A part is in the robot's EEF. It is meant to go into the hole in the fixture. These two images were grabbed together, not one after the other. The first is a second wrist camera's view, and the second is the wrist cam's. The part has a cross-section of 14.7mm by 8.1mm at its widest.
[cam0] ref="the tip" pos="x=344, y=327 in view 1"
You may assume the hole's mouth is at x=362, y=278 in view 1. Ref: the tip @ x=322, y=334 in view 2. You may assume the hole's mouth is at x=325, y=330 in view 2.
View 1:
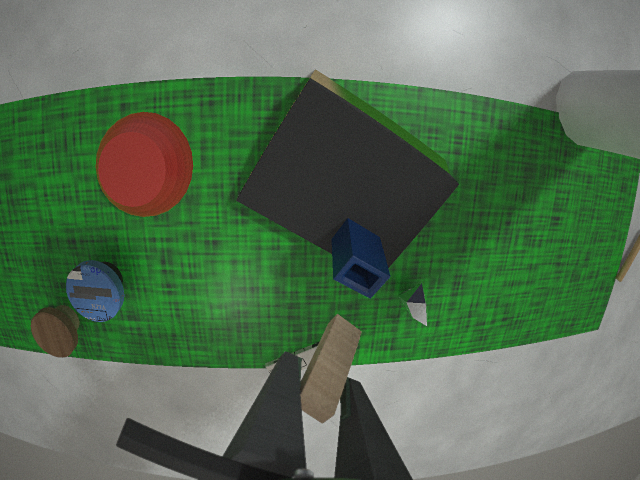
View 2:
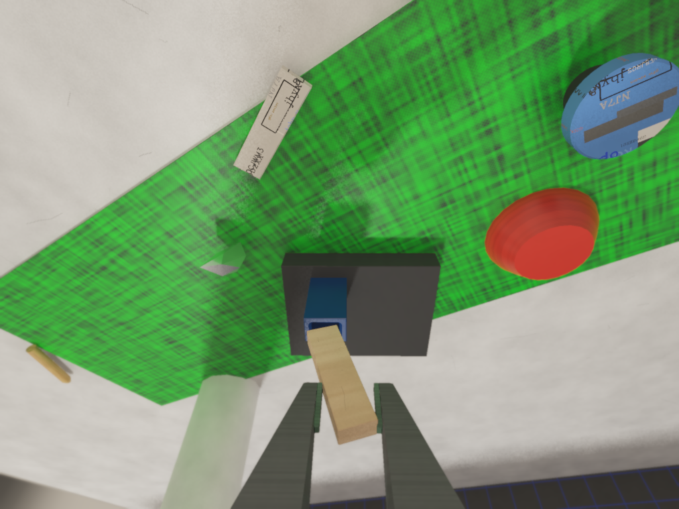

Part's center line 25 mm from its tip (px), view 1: x=331, y=360
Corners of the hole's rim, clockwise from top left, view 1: x=354, y=265, x=380, y=279, x=369, y=291, x=344, y=277
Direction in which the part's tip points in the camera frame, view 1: [0.28, -0.34, 0.90]
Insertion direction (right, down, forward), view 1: [0.02, -0.49, 0.87]
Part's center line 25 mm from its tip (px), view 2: x=336, y=372
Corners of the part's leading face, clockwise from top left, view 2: x=306, y=330, x=336, y=324, x=337, y=337, x=307, y=343
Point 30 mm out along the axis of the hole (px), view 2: x=321, y=373
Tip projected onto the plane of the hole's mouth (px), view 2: x=324, y=307
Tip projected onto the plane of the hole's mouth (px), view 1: x=342, y=299
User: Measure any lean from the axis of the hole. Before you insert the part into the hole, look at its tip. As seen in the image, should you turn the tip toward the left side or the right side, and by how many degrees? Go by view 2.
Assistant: The right side, 17 degrees
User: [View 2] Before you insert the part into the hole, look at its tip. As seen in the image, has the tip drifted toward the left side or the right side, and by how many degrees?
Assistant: The left side, 17 degrees
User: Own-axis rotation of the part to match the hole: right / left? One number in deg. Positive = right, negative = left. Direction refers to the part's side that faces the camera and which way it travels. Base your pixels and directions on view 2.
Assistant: 0
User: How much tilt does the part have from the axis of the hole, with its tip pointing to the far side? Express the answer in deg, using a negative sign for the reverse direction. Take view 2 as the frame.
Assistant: 3
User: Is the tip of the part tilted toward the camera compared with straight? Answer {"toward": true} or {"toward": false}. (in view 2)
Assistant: {"toward": false}
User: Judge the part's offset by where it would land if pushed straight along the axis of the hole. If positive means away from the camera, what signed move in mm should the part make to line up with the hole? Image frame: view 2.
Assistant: +16 mm
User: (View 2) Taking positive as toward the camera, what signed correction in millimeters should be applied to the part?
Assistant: -16 mm
